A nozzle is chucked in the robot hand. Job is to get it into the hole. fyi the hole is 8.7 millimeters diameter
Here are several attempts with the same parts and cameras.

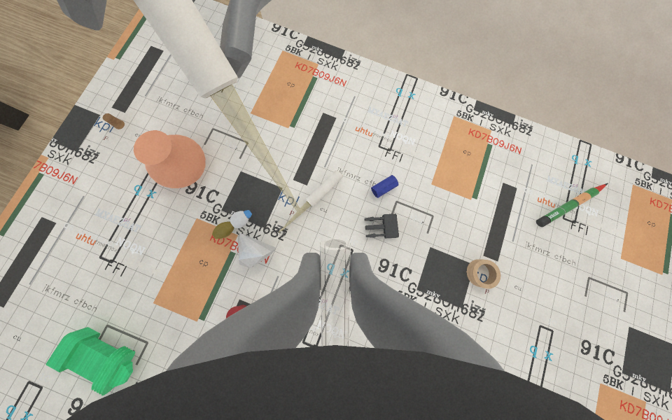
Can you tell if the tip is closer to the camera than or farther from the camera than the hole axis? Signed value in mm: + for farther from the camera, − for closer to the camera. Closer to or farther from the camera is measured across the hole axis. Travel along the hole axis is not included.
5
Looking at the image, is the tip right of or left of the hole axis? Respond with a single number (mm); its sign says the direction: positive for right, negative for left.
-14
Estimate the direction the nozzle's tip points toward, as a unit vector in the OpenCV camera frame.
[0.41, 0.77, 0.49]

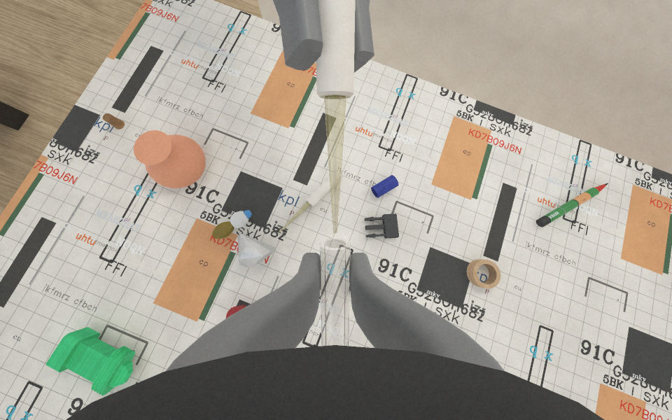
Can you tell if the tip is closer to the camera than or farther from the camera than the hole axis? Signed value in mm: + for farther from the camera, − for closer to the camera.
0
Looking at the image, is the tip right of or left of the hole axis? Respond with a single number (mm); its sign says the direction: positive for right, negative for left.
0
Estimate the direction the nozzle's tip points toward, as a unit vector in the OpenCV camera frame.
[0.00, 0.97, 0.24]

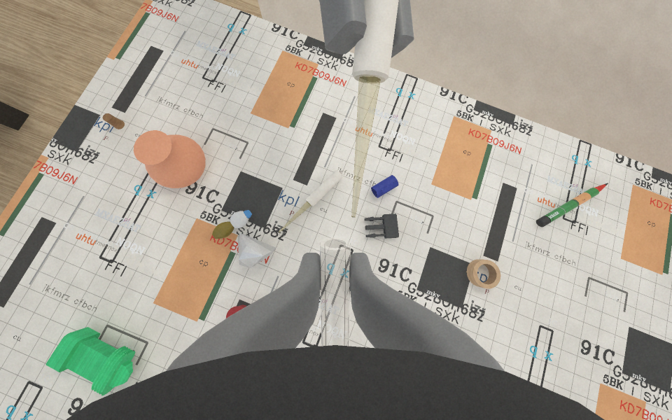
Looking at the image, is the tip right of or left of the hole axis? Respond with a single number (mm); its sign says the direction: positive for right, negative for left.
7
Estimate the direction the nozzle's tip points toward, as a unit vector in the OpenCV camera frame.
[-0.10, 0.98, 0.18]

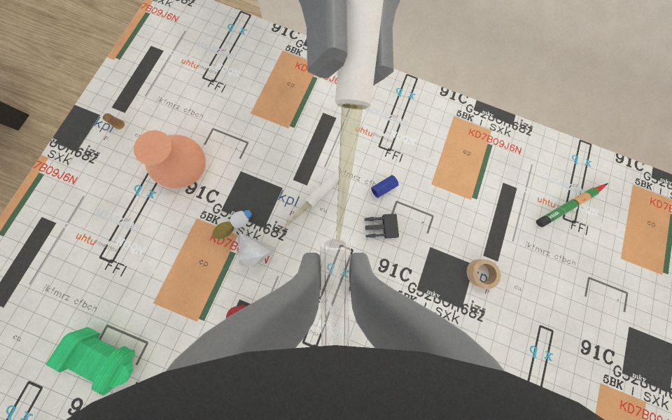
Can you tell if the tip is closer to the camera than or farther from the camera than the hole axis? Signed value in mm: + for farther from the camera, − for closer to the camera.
-2
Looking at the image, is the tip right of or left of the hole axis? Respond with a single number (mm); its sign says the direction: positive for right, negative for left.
1
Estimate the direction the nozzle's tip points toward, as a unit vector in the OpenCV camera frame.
[-0.10, 0.98, 0.18]

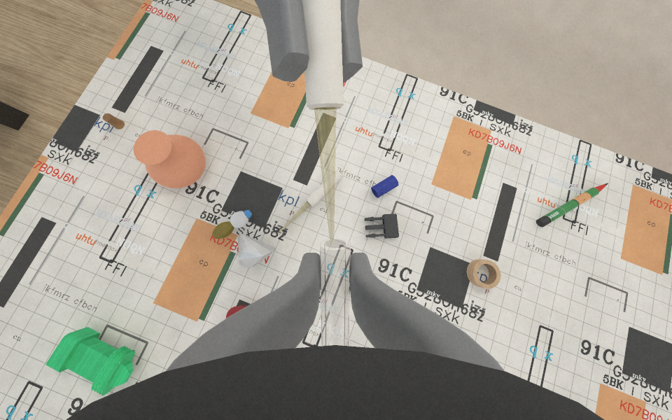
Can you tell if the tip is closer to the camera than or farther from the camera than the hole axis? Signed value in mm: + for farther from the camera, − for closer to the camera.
-1
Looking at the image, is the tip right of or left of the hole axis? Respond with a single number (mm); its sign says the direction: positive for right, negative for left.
-1
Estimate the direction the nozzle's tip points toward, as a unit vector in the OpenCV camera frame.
[0.04, 0.97, 0.25]

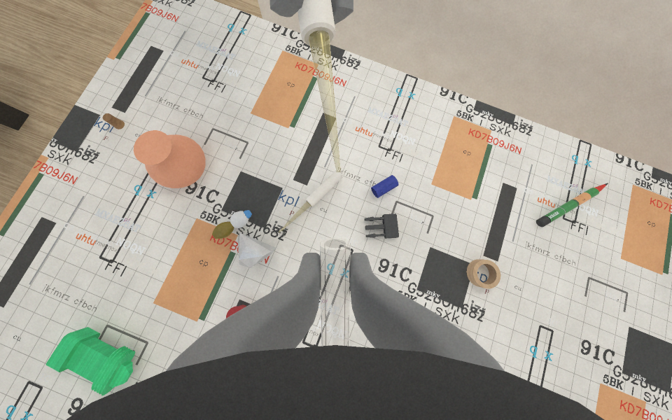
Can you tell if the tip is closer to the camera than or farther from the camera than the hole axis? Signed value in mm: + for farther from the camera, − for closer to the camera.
-3
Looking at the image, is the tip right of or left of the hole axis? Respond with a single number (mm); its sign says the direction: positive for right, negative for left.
1
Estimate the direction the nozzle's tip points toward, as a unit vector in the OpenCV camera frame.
[0.14, 0.99, -0.04]

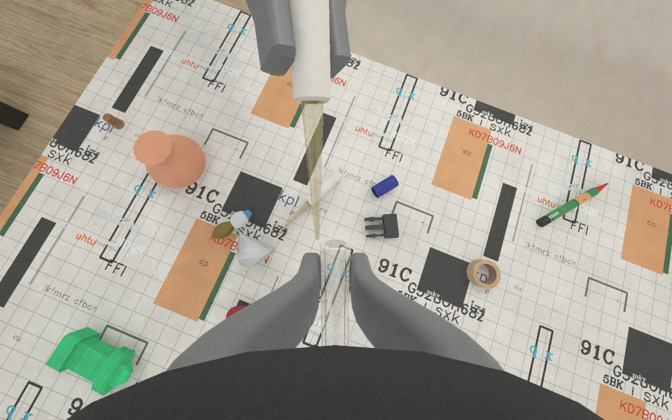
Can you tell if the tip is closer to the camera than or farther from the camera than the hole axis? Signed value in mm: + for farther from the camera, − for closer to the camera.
-2
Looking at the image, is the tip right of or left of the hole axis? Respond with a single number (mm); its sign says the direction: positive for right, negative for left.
-7
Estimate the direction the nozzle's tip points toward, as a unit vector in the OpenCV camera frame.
[0.02, 0.97, 0.24]
